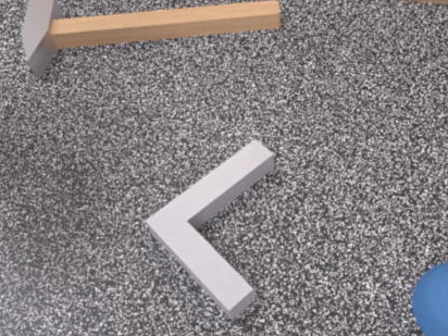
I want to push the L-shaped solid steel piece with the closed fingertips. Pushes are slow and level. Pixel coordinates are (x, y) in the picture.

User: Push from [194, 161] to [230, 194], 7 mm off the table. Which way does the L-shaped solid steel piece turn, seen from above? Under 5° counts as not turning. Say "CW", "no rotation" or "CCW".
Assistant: CW
